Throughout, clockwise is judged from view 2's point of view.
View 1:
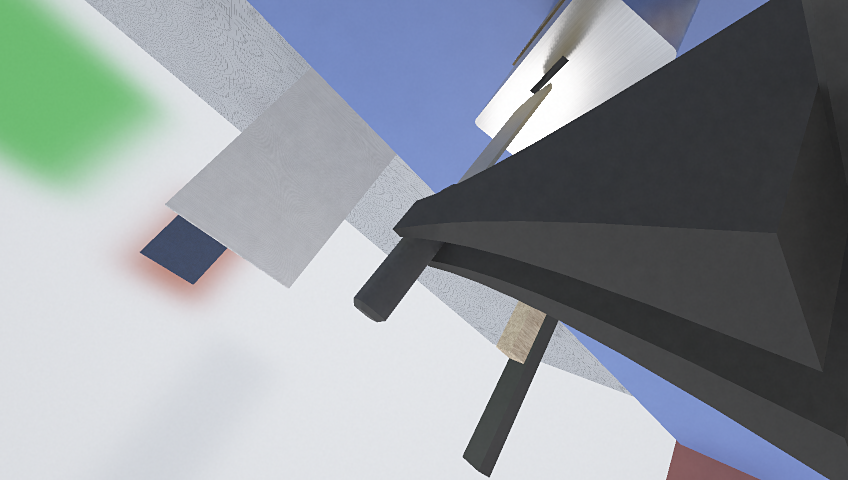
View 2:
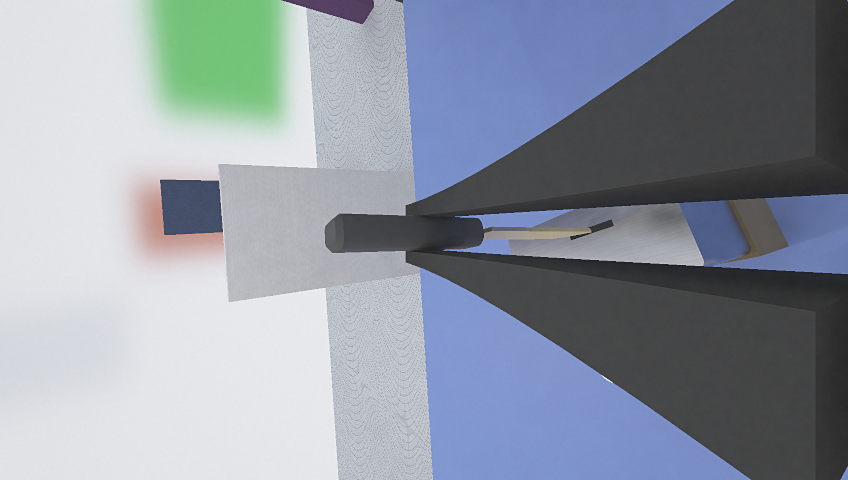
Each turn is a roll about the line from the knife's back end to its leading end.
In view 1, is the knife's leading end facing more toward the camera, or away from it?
Away
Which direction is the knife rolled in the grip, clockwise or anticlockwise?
Anticlockwise
